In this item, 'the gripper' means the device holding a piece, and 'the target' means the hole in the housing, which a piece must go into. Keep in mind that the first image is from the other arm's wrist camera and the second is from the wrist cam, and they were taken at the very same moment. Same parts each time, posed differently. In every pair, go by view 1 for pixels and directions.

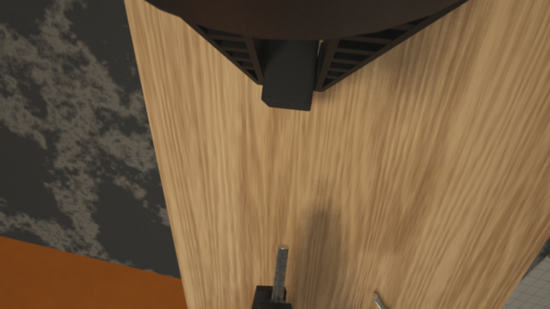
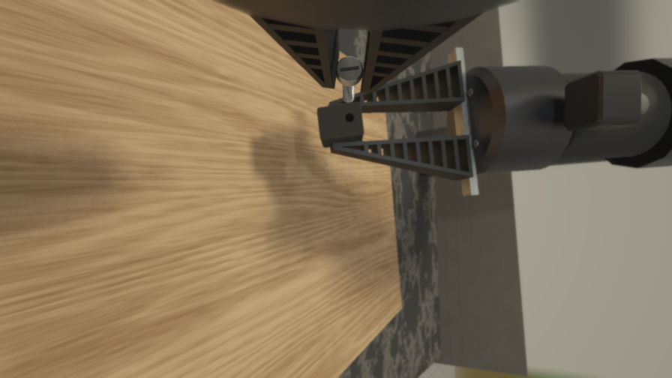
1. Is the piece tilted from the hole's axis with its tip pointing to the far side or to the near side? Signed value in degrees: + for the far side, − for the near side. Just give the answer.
0
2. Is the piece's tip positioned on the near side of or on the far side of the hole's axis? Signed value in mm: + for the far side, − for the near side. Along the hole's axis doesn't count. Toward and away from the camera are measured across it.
2
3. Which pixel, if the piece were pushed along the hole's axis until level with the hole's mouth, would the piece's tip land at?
[300, 106]
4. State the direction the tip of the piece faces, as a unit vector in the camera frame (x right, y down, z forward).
[0.12, -0.99, -0.06]

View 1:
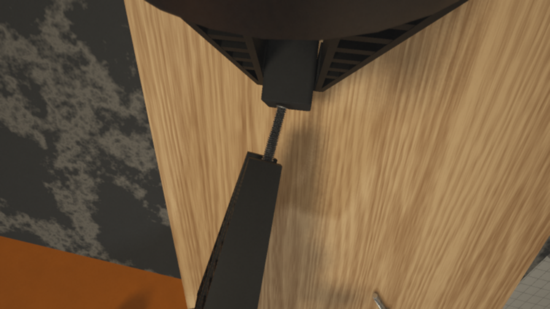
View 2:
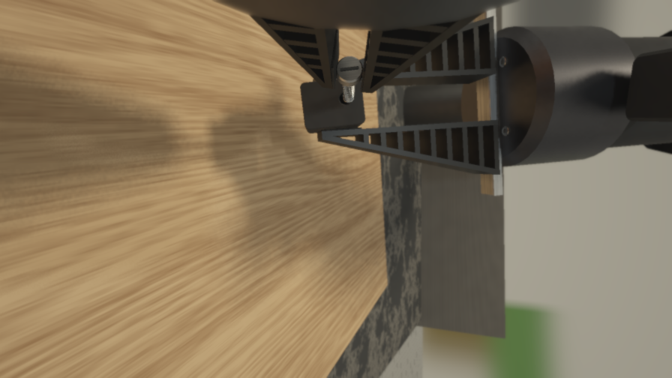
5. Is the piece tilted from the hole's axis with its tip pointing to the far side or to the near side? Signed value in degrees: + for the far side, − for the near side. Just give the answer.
-4
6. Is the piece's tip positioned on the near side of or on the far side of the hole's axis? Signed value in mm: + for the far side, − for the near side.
-1
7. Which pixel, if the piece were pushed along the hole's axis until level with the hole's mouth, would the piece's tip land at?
[282, 103]
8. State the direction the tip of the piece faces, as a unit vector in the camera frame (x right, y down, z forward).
[0.27, -0.96, -0.12]

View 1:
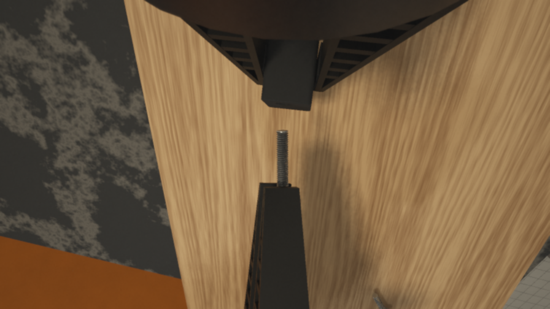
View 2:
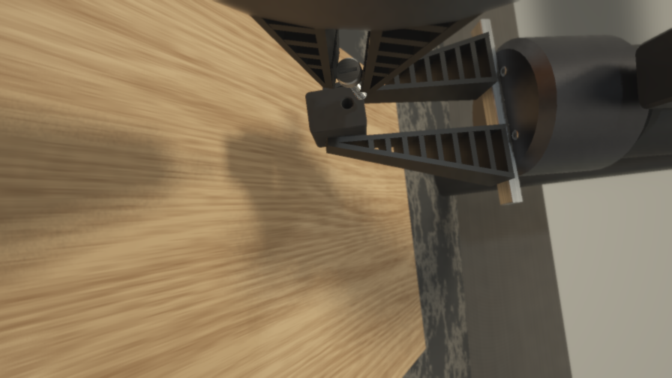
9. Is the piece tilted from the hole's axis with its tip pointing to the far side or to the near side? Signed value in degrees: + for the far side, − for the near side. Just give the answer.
-9
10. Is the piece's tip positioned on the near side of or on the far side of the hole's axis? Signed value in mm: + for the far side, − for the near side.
-6
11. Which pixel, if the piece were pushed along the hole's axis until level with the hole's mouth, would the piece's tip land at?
[285, 102]
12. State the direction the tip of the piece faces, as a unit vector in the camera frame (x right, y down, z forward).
[-0.01, -0.98, -0.21]

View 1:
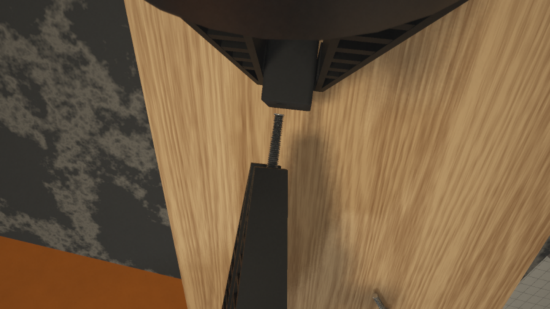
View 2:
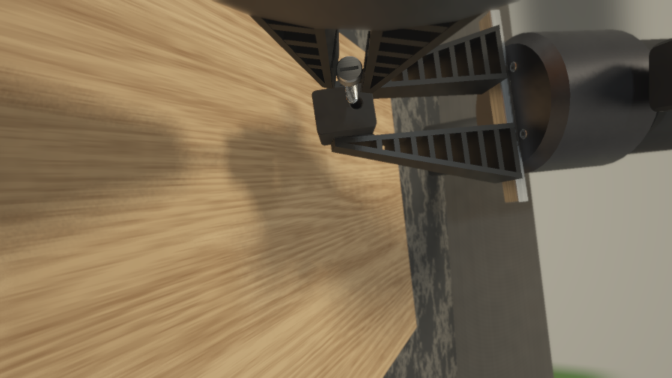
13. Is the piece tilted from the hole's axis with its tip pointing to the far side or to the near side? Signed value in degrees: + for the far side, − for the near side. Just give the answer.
-3
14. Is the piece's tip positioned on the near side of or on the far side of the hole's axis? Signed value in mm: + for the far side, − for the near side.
2
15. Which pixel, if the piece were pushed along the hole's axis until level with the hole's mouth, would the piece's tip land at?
[280, 104]
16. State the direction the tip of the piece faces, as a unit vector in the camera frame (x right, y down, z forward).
[0.13, -0.98, -0.11]

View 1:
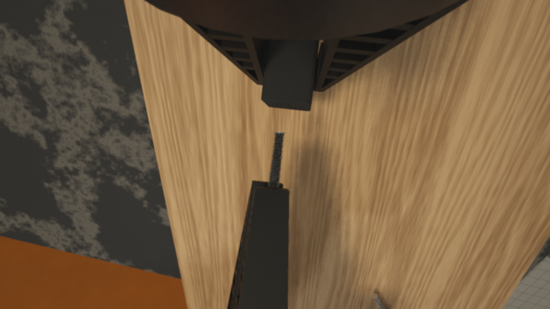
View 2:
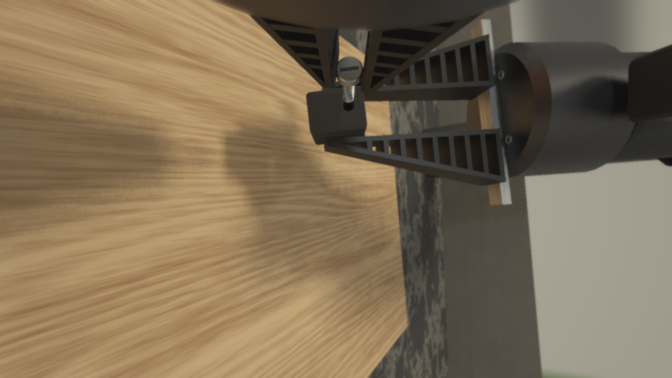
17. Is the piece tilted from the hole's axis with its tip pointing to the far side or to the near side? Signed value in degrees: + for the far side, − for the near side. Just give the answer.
0
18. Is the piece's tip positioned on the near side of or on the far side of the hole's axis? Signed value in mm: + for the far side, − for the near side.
0
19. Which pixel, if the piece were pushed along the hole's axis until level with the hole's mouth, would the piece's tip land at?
[283, 104]
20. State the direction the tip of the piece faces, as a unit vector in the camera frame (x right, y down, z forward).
[0.12, -0.99, -0.06]
